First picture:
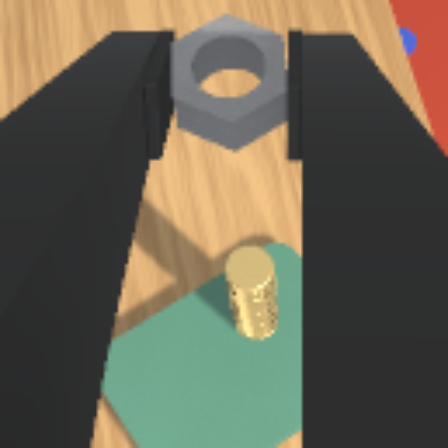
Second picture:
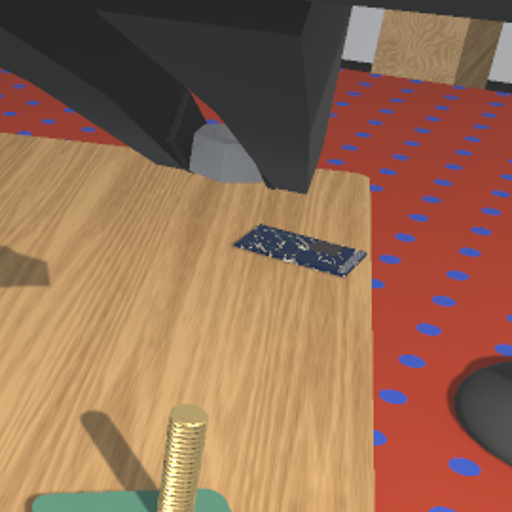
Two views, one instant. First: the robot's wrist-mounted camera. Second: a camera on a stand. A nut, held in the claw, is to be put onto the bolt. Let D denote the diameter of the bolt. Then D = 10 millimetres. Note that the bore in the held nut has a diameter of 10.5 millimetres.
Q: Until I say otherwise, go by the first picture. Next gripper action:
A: Swing the nut's tail end 4° to the near side, pivoting on its lower end. Move the nut 0.5 mm left and 3.4 mm to the near side. Then guide it straight on.
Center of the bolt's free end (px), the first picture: x=249, y=267
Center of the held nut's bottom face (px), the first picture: x=231, y=98
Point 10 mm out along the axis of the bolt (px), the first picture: x=247, y=249
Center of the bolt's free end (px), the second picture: x=189, y=414
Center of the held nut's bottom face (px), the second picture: x=229, y=171
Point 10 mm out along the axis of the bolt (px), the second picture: x=194, y=381
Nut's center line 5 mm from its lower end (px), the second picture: x=233, y=149
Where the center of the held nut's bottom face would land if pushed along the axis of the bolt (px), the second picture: x=194, y=407
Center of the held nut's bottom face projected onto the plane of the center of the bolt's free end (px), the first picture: x=249, y=251
